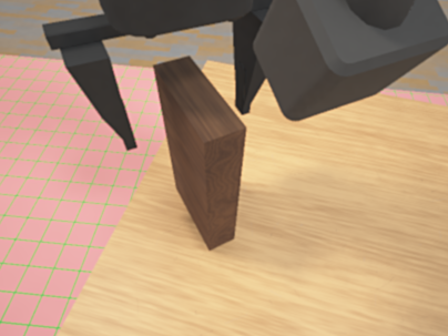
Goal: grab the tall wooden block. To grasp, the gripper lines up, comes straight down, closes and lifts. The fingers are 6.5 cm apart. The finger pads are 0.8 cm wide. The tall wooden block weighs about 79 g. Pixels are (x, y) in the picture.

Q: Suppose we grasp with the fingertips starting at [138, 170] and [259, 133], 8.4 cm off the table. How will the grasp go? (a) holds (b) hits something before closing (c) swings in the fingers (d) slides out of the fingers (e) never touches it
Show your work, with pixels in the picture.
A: Way in: clear.
The fingers overlap it by 2.5 cm from their tips.
Width at the pads: 2.0 cm
Once gripped, the pads press on it head-on.
Weight: about 79 g
Center of mass: [200, 167], 1.4 cm horizontally from the middle of where it's gripped
The pads can hold that.
Answer: a
